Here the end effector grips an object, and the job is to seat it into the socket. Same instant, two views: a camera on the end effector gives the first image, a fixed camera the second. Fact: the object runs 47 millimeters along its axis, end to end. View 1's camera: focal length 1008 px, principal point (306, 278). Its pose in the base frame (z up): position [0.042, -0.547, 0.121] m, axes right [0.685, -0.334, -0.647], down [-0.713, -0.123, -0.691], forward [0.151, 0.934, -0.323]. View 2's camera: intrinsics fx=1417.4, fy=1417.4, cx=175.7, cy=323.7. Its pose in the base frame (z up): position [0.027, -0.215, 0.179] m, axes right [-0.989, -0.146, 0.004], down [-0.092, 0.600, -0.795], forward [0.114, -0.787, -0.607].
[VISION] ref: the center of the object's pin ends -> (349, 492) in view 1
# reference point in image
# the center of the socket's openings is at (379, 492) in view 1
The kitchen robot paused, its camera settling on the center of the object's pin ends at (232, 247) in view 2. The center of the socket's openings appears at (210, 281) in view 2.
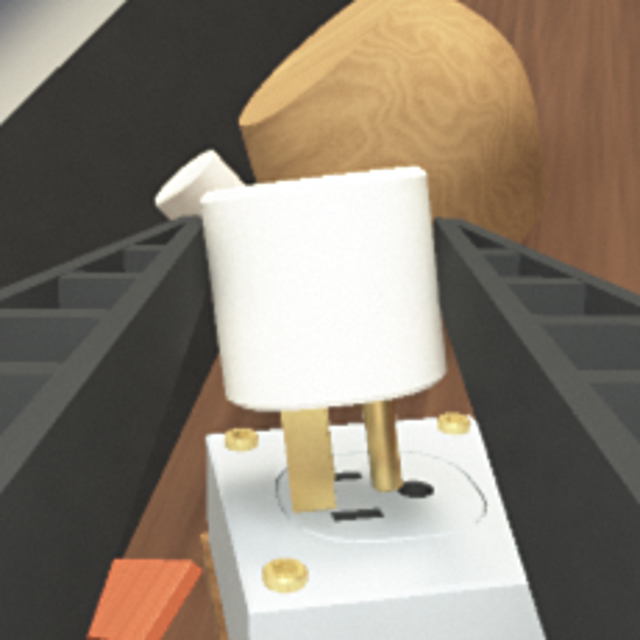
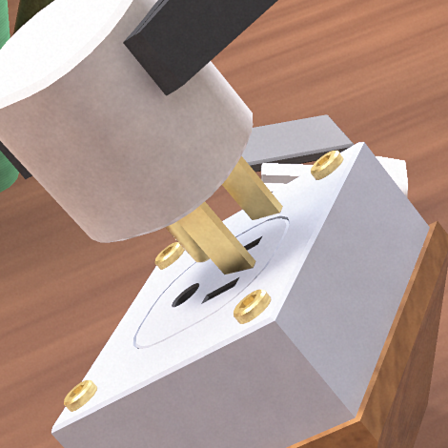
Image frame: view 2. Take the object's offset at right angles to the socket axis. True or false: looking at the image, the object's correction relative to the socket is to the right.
False
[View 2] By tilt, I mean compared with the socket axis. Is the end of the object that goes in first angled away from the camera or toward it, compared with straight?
away
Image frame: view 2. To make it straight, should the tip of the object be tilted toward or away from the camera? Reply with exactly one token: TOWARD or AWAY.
TOWARD
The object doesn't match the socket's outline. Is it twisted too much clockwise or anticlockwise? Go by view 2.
clockwise
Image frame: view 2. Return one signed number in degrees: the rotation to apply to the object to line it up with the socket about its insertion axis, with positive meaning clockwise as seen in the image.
-12
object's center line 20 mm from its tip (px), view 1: (333, 363)
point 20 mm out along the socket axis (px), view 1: (382, 372)
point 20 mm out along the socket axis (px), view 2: (135, 191)
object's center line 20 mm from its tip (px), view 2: (160, 163)
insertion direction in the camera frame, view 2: [0.62, 0.73, 0.28]
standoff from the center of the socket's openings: 2.2 mm
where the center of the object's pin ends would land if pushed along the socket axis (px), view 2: (240, 257)
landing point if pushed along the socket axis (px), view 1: (349, 505)
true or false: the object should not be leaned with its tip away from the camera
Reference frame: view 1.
false
